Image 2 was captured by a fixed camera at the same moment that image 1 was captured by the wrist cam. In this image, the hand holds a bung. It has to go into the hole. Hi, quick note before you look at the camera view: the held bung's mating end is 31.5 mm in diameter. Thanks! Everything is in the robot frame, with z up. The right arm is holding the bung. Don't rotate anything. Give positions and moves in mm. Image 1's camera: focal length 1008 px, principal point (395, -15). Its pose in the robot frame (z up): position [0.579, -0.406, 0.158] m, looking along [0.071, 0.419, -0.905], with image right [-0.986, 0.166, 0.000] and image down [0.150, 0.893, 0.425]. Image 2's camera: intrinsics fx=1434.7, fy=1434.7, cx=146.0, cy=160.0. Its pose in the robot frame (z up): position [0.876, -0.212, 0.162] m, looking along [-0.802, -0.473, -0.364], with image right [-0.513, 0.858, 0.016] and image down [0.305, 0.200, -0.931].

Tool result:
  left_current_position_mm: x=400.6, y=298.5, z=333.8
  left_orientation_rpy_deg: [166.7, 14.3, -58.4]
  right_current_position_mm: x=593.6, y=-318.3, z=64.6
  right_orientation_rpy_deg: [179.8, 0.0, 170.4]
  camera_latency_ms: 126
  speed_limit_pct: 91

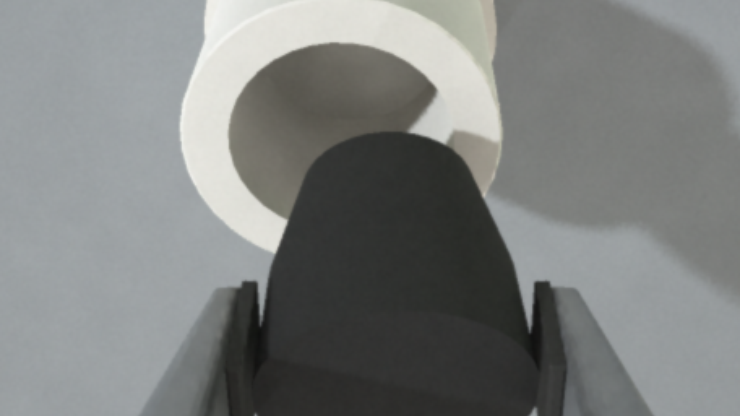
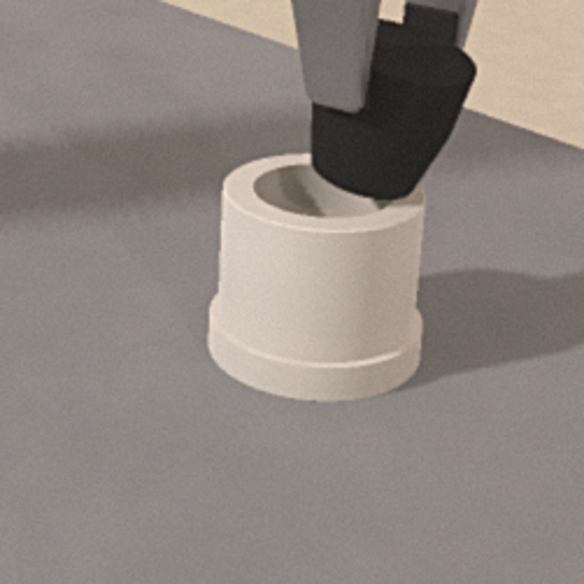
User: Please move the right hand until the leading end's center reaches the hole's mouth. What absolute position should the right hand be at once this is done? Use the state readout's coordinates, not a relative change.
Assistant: x=599.1, y=-325.0, z=60.8
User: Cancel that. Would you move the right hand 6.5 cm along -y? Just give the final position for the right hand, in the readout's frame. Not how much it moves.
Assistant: x=593.6, y=-383.3, z=64.6
